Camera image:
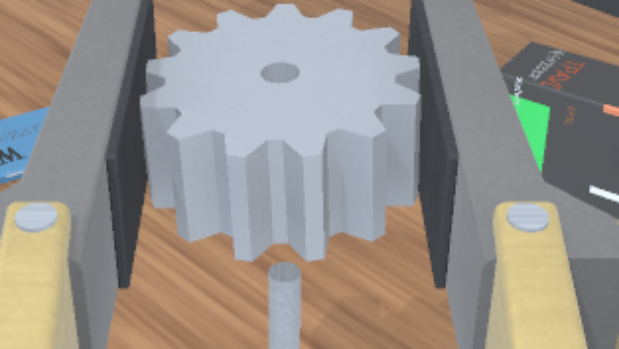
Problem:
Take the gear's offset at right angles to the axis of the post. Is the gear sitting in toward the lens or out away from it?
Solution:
out
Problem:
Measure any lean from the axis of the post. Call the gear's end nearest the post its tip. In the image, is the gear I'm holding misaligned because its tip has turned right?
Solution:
Yes
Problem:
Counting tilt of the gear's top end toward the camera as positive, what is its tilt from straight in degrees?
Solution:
4°
